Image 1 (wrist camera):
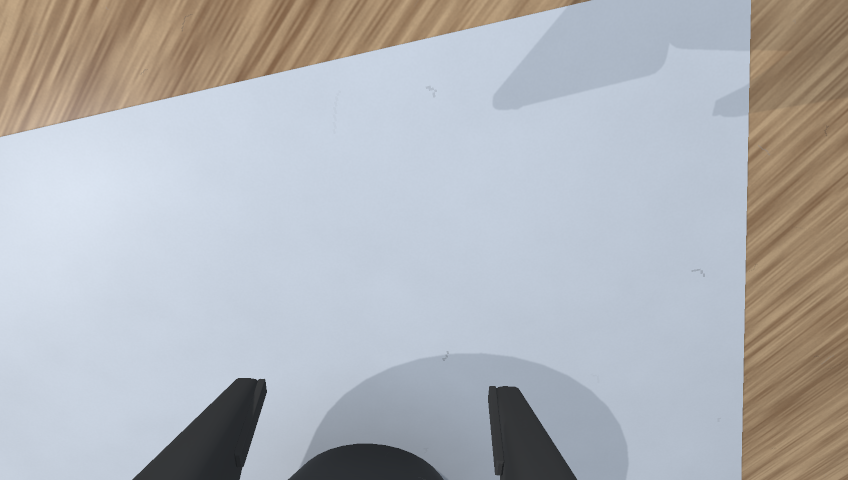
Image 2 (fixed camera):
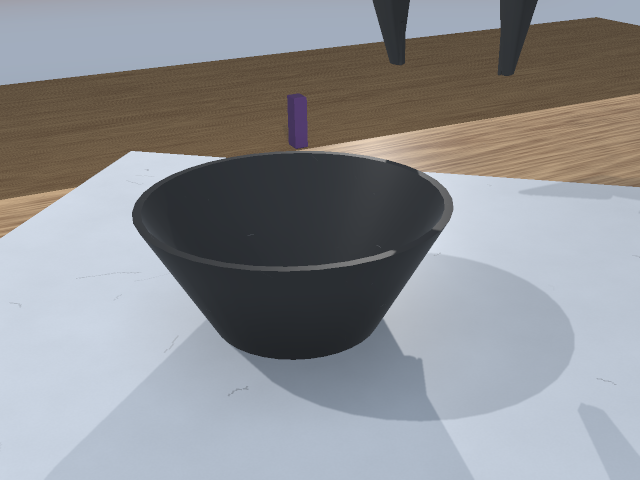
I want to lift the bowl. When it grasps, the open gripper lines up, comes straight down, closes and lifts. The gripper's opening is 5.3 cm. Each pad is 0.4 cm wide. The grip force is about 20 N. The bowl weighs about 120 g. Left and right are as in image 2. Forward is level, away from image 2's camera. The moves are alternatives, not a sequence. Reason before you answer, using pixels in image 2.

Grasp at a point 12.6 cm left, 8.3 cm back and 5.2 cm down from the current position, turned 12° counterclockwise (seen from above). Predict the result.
Open fingertips: (142, 221) and (248, 233)
Their height above the table: 2.7 cm
Way in: clear.
The fingers overlap it by 2.6 cm from their tips.
Width at the pads: 2.1 cm
Once gripped, the pads press on it about 20° from head-on.
Weight: about 120 g
Center of mass: (295, 265), 5.5 cm horizontally from the middle of where it's gripped
That's more twist than the pads can resist.
Answer: It swings in the fingers, since they grip too far from its center of mass.

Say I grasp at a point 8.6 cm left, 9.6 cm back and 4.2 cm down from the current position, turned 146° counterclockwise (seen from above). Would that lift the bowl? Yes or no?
Open fingertips: (256, 198) and (306, 239)
Their height above the table: 3.6 cm
Way in: a finger hits the bowl at (247, 171).
Answer: No
